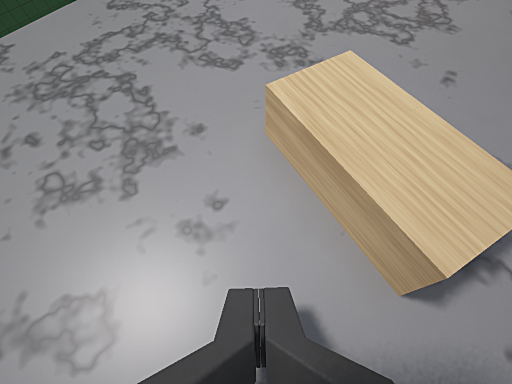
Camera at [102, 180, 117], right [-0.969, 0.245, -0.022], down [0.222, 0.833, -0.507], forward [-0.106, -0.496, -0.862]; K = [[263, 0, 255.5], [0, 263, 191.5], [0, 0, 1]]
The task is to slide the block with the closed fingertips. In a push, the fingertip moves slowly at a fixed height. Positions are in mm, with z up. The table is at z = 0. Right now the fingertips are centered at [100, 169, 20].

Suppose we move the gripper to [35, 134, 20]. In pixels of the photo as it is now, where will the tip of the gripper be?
[383, 182]

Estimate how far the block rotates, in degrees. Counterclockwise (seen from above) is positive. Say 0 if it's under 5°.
19

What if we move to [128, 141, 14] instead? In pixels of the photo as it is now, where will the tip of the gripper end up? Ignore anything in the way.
[173, 258]

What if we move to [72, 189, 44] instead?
[394, 357]
